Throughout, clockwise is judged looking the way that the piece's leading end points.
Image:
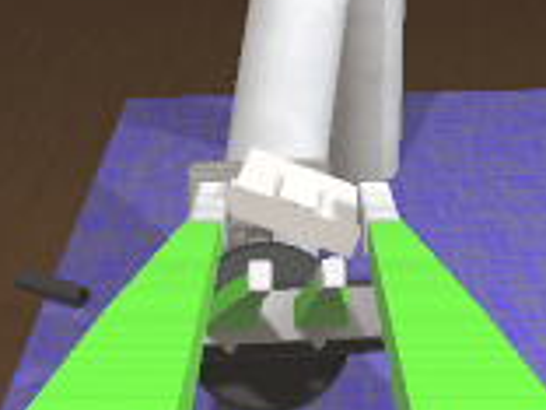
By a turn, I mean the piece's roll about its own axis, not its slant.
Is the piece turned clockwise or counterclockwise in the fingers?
Clockwise
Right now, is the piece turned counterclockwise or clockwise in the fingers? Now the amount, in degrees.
Clockwise, 19.6°
